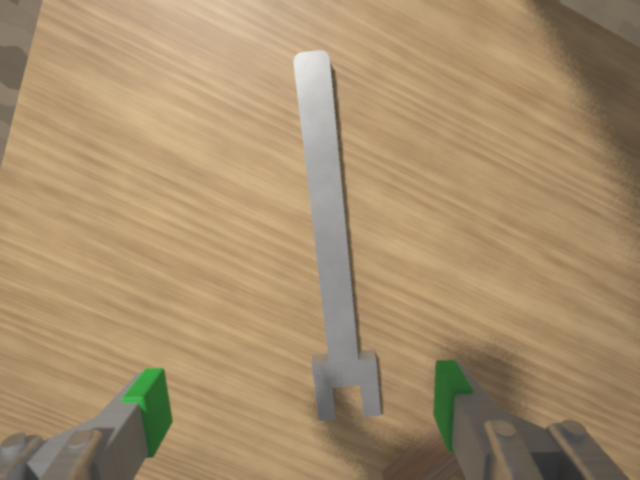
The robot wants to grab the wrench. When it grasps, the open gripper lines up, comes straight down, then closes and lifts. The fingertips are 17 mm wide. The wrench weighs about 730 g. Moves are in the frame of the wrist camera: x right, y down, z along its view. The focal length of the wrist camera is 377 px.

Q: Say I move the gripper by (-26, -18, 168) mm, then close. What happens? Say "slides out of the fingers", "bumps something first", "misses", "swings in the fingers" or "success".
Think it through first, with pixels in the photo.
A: Open fingertips: (223, 279) and (330, 275)
Their height above the table: 4 mm
Way in: a finger hits the wrench at (338, 267).
Answer: bumps something first

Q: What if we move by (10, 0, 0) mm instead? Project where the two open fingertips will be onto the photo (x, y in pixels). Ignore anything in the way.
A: (203, 395) and (467, 388)

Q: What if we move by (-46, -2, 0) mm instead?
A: (21, 387) and (283, 380)

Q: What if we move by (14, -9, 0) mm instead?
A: (214, 364) and (479, 357)

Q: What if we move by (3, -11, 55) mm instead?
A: (224, 322) and (404, 317)

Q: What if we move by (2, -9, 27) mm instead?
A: (203, 343) and (418, 337)

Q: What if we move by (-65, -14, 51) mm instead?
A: (68, 316) and (250, 310)

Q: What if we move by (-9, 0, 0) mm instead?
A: (139, 394) and (402, 387)
